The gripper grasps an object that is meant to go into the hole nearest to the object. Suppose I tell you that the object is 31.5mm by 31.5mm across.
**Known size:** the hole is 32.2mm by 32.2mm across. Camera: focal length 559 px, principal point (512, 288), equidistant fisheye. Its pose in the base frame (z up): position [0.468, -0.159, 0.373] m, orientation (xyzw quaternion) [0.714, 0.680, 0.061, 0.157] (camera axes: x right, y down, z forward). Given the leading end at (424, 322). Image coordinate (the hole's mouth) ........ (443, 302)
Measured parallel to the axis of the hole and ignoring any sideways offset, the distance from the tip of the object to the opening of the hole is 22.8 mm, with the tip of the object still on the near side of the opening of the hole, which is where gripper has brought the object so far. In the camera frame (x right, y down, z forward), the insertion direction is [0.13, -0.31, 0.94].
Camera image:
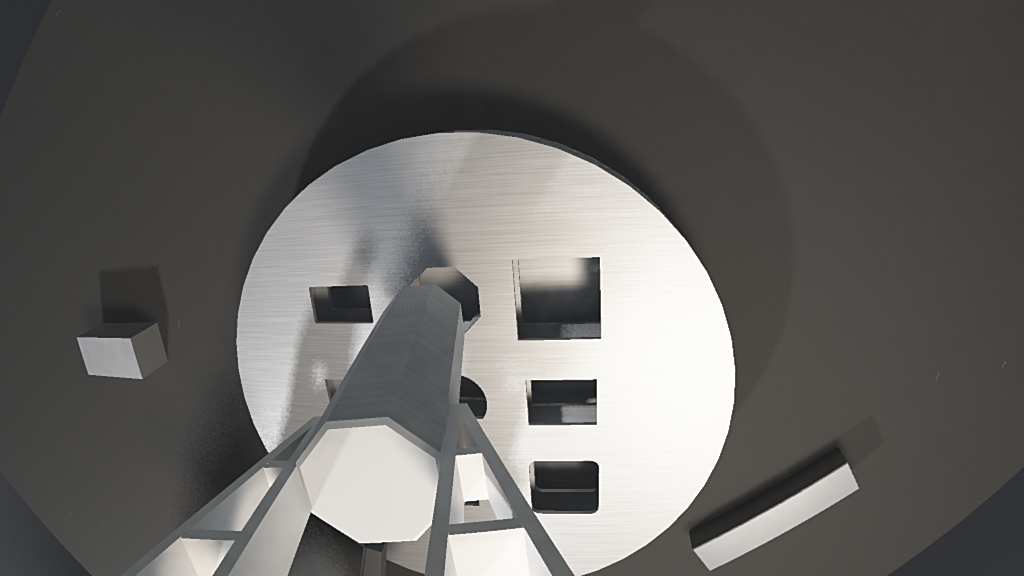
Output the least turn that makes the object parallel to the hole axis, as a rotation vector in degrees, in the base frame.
[11, 4, 0]
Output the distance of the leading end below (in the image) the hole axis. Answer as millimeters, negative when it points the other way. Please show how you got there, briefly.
Leading end at (424, 322), hole at (443, 302)
Gap along the axis ≈ 22.8 mm
Pushed straight in, it lands at (438, 303)
Its miss has a component of 0.9 px down in the image
Scale that way ≈ 2.15 px/mm
Offset = 0.9 / 2.15 = 0.4 mm
=> 0.4
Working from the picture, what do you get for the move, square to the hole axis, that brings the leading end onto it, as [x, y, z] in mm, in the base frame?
[-0.3, 2.5, 0.0]
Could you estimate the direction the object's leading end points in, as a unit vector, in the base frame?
[0.06, -0.18, -0.98]
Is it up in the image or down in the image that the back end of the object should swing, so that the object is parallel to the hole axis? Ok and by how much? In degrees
down, 4 degrees
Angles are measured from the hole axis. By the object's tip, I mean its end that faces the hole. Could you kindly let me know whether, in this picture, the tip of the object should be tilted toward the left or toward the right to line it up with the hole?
The tip should be tilted toward the right.
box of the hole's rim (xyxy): [407, 267, 480, 336]
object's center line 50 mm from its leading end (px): (408, 368)
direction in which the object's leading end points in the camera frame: [-0.05, -0.24, 0.97]
